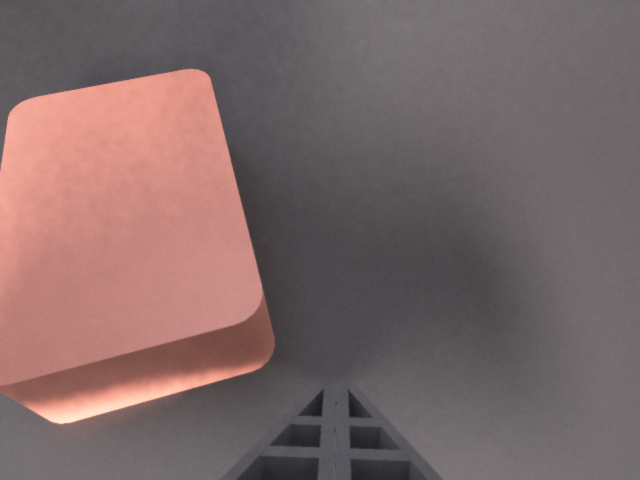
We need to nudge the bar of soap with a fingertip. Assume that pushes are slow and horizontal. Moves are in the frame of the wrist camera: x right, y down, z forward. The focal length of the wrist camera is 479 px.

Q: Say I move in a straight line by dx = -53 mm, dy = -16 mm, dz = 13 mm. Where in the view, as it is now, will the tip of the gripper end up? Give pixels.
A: (106, 317)

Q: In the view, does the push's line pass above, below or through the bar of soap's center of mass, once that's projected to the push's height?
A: Below it

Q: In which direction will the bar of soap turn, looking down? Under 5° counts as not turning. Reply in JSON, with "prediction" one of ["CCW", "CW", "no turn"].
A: {"prediction": "CW"}
